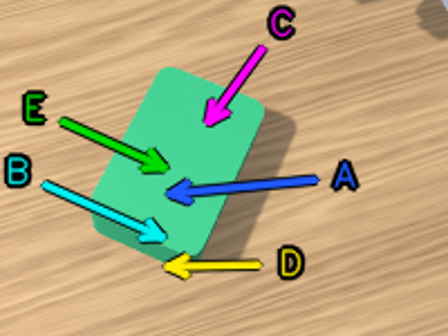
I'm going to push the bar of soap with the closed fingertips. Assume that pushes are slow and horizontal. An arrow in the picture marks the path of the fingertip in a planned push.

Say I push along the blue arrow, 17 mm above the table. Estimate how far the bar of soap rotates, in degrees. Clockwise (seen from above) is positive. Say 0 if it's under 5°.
30
